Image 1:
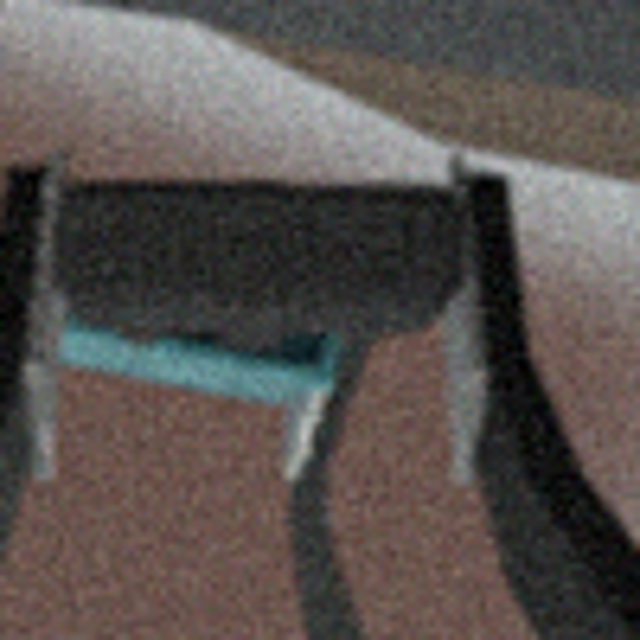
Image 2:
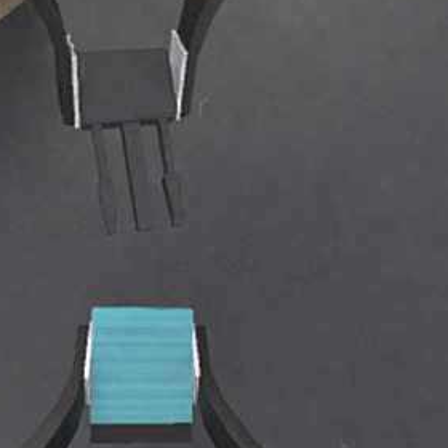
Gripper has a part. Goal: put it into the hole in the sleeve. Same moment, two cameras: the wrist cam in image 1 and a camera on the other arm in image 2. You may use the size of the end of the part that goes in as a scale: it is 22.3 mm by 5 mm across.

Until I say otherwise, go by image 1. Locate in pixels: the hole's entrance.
(209, 312)
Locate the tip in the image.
(249, 320)
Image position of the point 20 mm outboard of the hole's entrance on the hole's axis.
(246, 291)
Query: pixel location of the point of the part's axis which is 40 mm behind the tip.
(257, 256)
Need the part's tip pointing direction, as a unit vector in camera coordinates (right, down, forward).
[-0.04, 0.25, 0.97]
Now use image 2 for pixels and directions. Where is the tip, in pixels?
(145, 229)
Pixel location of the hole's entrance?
(142, 307)
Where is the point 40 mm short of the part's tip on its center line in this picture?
(122, 82)
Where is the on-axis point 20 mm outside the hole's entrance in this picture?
(143, 233)
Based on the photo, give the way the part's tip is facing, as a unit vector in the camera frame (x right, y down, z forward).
[0.15, 0.99, -0.02]
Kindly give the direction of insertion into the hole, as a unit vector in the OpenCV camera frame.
[-0.01, 1.00, -0.04]
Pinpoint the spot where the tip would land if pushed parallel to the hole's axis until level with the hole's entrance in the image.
(144, 308)
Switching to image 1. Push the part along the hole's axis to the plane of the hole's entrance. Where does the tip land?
(209, 339)
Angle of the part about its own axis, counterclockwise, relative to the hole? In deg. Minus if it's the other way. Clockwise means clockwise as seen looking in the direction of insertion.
+9
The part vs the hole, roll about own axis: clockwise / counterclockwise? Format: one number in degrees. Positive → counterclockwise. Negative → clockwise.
+9
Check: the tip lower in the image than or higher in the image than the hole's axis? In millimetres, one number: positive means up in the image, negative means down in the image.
-2
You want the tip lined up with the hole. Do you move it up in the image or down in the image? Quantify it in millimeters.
Up, 2 mm
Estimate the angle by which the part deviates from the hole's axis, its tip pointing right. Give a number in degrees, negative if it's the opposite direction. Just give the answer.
+9
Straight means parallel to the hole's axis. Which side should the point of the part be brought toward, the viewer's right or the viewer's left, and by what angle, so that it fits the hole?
The viewer's left, 9°
